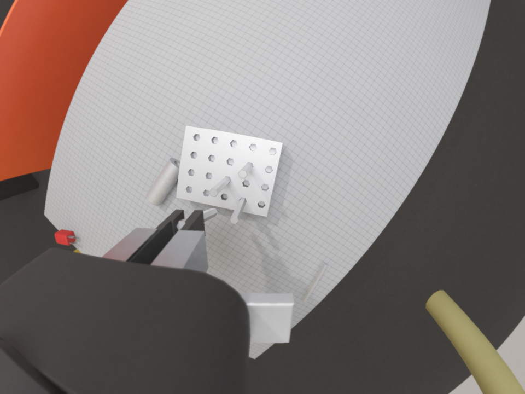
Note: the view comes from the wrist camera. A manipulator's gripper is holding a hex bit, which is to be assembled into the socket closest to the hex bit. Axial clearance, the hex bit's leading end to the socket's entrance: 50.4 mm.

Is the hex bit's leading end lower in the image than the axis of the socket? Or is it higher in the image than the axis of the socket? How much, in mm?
Lower, 2.3 mm

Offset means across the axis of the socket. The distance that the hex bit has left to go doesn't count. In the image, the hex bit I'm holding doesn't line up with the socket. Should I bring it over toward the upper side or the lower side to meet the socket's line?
upper

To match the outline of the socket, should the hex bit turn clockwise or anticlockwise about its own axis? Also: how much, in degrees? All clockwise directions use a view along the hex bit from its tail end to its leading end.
Hard to tell from this view: somewhere between 29° clockwise and 4° anticlockwise. A closer look or another angle would help.

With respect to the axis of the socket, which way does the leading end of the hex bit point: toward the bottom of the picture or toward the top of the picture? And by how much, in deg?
Down, 11°

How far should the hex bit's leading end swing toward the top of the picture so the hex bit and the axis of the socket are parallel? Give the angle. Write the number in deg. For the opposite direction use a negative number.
11

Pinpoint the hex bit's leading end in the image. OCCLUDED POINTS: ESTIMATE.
(213, 212)

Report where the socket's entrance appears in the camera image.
(224, 197)

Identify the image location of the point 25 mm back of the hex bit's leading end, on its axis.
(205, 215)

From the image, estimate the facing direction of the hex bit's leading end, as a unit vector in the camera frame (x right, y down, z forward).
[0.06, -0.06, 1.00]

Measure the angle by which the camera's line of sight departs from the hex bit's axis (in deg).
18°

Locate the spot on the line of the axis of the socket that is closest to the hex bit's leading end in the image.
(214, 209)

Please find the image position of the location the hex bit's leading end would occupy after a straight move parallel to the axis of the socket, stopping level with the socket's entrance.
(223, 198)

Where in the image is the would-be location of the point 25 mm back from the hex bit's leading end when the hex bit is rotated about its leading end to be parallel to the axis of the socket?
(206, 220)
